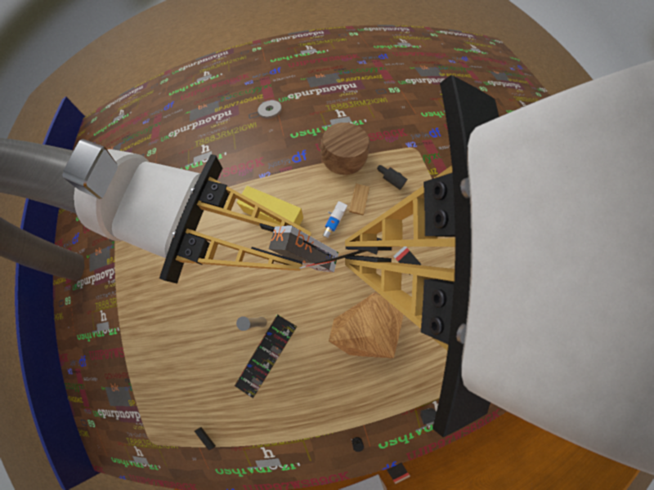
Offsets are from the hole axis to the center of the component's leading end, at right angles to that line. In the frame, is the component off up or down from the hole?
down

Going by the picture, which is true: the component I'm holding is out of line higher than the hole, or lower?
lower

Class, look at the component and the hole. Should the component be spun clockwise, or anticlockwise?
clockwise

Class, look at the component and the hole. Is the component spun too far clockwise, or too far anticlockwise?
anticlockwise

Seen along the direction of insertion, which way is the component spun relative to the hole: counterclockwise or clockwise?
It's spun counterclockwise.

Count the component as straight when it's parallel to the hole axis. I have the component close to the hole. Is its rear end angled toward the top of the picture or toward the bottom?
Top

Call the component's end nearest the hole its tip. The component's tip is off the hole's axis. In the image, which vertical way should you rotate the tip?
Up

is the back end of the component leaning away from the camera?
yes

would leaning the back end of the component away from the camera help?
no

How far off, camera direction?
12.3 mm too close to the camera.

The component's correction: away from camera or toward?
Away from the camera.

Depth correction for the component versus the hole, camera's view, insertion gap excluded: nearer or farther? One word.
farther
